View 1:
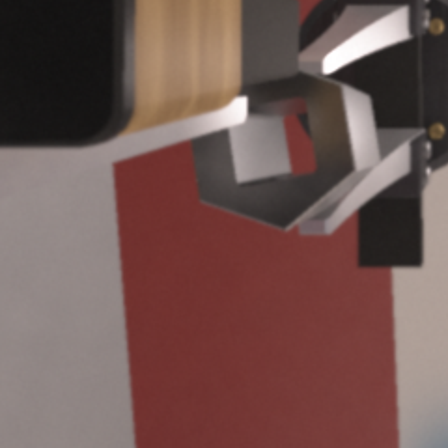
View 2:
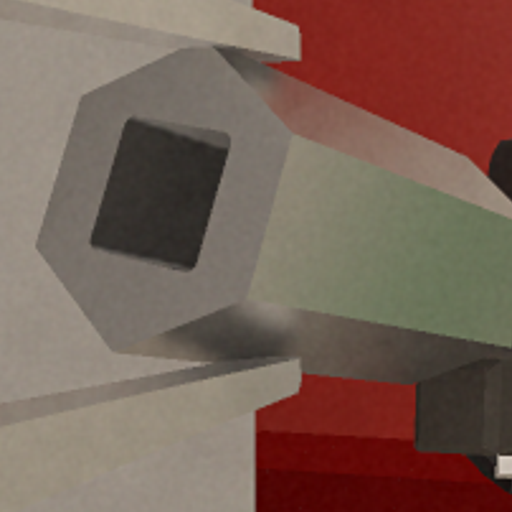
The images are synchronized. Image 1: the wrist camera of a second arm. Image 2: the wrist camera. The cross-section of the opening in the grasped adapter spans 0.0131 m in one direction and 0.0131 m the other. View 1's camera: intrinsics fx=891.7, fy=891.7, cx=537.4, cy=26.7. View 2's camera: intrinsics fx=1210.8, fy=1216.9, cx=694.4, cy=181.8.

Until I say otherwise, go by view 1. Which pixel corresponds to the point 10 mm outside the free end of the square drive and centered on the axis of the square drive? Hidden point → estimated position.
[276, 36]
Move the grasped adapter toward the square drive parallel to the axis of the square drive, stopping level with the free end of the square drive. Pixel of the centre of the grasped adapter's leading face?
[263, 145]
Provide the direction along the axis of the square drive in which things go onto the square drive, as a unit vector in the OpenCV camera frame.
[0.05, -0.01, -1.00]
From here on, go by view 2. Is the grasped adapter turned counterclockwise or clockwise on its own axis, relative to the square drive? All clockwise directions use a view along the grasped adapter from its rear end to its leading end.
clockwise
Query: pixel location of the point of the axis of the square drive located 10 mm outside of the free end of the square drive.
[412, 411]
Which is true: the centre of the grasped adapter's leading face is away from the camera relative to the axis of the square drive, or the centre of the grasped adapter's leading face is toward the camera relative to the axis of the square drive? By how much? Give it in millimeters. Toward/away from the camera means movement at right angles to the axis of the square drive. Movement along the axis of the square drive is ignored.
1 mm toward
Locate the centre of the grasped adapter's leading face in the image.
[440, 270]
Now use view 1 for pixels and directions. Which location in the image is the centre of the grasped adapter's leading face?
[271, 141]
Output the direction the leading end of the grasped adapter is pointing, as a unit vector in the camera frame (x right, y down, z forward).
[0.09, -0.12, -0.99]
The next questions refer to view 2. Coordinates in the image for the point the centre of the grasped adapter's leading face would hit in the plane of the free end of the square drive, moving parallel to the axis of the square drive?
[459, 271]
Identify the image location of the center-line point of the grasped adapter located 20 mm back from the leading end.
[348, 244]
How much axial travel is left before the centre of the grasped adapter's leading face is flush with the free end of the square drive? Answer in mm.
5 mm
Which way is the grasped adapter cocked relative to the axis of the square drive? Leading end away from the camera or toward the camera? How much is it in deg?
2° toward
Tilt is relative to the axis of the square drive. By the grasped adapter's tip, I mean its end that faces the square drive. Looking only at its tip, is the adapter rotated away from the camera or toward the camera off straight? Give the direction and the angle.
Toward the camera, 2°
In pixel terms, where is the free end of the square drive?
[451, 405]
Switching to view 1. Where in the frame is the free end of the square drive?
[261, 36]
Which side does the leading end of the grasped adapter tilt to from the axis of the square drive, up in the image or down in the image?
up
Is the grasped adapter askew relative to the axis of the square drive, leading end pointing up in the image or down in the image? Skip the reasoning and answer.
up
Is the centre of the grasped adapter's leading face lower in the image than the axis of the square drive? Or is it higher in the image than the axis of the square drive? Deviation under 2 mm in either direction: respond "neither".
lower
